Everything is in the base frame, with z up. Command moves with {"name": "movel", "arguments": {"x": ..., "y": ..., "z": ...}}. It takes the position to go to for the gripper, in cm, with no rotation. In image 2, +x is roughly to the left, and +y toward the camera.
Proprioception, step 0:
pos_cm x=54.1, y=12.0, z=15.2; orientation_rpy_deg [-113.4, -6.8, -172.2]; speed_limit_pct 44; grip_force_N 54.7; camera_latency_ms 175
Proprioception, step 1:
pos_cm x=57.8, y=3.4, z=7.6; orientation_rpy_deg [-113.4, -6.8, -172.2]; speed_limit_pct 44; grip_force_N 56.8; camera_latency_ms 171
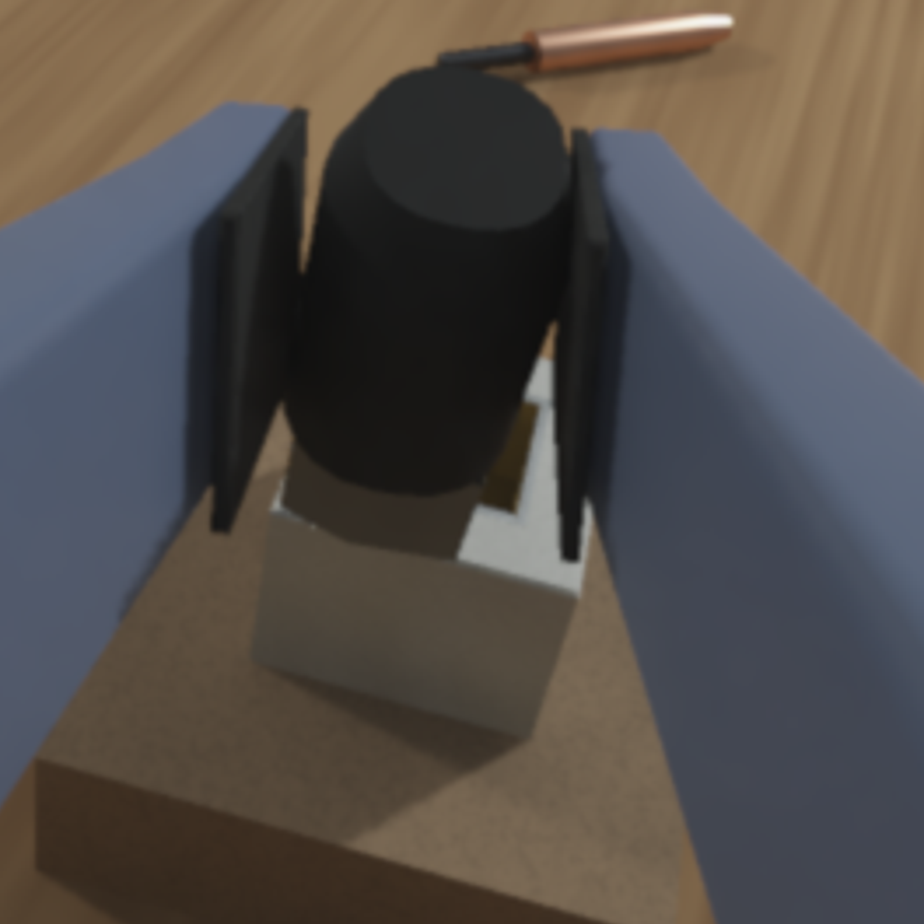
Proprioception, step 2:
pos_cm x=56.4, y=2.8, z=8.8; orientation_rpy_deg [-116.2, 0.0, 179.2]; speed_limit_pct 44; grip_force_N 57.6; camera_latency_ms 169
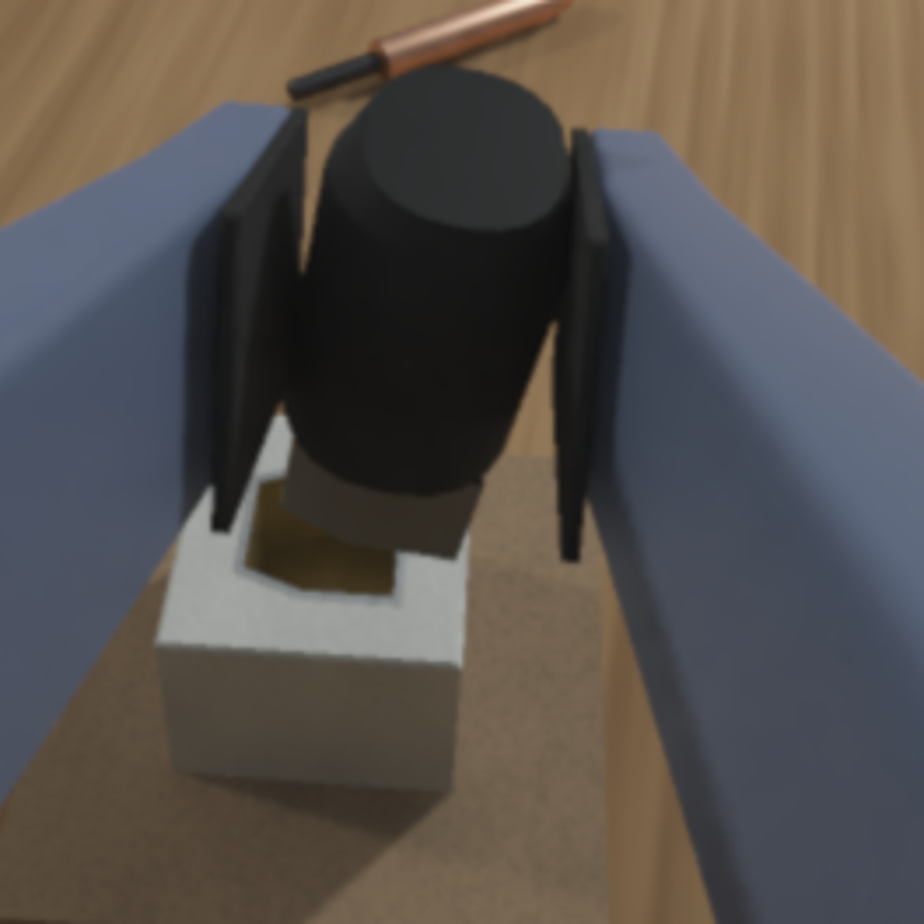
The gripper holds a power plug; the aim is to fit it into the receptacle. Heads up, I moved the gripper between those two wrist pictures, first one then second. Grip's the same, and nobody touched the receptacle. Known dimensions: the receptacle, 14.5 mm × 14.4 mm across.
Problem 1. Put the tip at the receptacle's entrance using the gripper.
{"name": "movel", "arguments": {"x": 57.0, "y": 1.6, "z": 6.3}}

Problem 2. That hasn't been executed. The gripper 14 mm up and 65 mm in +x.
{"name": "movel", "arguments": {"x": 62.9, "y": 2.8, "z": 10.2}}

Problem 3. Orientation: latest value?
[-116.2, 0.0, 179.2]
